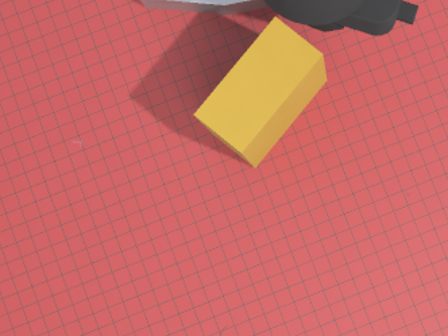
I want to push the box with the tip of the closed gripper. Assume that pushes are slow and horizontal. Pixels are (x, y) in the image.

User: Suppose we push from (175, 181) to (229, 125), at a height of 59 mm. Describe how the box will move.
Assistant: It slides along with almost no turn.
